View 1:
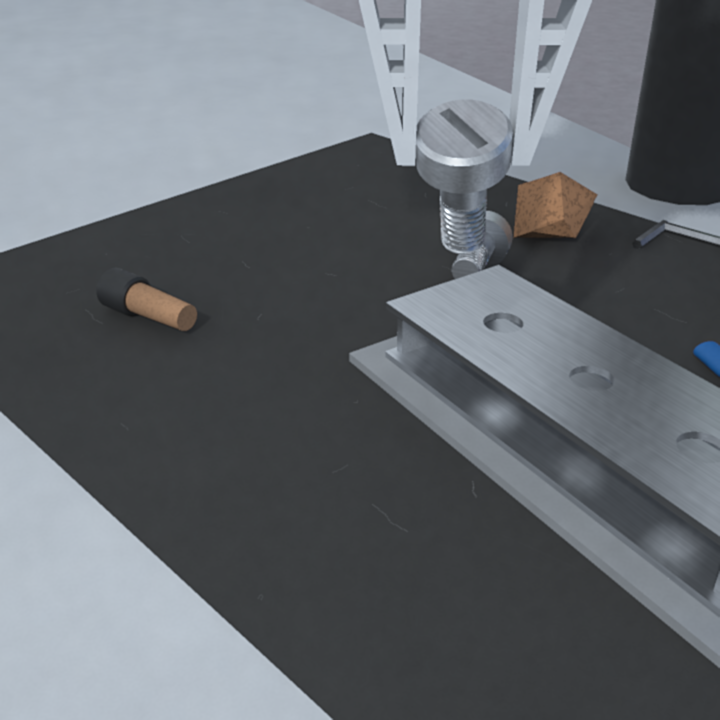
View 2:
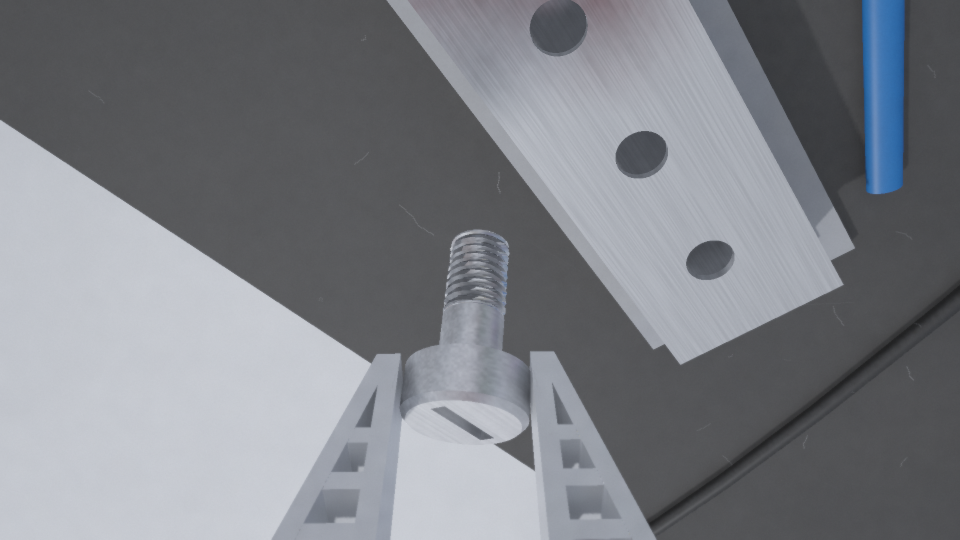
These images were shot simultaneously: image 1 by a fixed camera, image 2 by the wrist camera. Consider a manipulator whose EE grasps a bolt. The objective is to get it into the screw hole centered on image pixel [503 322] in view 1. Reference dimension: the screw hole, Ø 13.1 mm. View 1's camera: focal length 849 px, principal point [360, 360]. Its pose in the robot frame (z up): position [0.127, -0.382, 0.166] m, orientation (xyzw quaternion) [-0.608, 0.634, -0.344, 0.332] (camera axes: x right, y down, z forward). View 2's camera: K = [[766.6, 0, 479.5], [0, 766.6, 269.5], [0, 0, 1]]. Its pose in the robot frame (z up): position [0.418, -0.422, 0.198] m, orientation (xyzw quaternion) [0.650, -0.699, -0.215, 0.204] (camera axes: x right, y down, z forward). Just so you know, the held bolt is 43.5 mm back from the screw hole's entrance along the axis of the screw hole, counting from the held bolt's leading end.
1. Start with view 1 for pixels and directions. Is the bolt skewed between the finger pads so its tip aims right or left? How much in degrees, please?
Right, 5 degrees

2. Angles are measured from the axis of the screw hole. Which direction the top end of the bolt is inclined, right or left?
It is inclined to the left.

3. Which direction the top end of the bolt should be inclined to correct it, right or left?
It should be inclined to the right.

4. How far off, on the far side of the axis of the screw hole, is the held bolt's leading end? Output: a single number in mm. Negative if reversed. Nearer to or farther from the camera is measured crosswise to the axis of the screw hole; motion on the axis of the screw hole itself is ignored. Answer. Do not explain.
-32.2

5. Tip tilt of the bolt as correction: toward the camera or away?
As correction, the tip should be tilted 23° toward the camera.

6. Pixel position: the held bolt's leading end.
[463, 238]

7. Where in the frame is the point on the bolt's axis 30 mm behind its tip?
[463, 153]

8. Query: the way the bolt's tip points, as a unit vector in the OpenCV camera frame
[0.10, 0.56, 0.82]

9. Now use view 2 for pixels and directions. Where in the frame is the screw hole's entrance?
[558, 27]

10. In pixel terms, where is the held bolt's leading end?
[480, 245]

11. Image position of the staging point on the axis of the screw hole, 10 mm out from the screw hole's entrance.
[562, 42]

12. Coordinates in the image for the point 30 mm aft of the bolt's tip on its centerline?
[467, 382]

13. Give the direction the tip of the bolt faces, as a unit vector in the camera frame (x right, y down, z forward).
[0.08, -0.84, 0.54]

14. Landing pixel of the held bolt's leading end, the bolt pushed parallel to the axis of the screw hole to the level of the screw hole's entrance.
[479, 150]

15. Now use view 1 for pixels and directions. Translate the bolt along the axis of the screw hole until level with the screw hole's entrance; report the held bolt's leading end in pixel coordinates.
[453, 373]

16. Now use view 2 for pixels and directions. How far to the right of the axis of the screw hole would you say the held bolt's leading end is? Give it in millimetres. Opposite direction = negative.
-22.0

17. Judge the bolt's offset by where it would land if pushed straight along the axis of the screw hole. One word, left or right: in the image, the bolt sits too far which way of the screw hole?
left
